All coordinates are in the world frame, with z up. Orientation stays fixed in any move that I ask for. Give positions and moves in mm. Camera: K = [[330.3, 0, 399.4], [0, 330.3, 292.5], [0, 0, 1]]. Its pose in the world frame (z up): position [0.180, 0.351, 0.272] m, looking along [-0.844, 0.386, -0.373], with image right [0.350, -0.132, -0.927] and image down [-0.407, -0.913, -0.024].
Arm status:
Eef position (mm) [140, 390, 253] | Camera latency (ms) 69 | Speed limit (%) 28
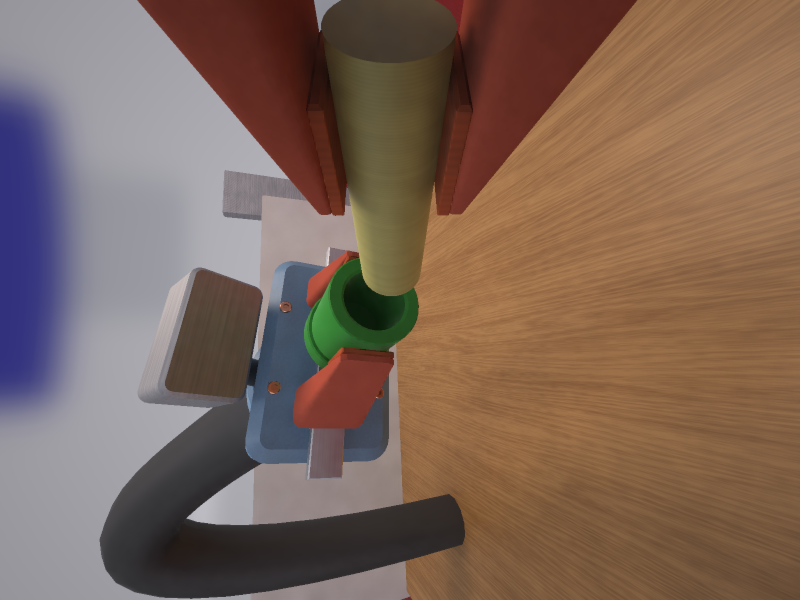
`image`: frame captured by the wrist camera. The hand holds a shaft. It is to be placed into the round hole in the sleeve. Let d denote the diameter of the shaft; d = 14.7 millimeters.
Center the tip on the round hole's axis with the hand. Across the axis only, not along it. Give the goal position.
[140, 389, 252]
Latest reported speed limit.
28%
